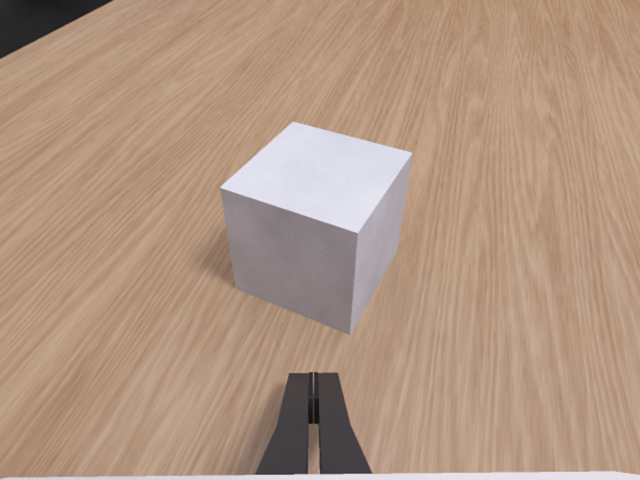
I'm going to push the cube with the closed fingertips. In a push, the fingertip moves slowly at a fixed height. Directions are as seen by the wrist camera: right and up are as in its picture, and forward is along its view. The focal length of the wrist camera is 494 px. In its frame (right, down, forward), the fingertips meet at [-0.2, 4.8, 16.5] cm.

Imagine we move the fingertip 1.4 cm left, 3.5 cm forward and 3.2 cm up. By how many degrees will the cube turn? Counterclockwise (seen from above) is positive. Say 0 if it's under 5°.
-13

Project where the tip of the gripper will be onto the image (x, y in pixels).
[279, 278]

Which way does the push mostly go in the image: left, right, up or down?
up

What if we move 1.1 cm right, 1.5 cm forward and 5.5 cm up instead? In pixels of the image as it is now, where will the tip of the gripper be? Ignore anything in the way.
[345, 219]
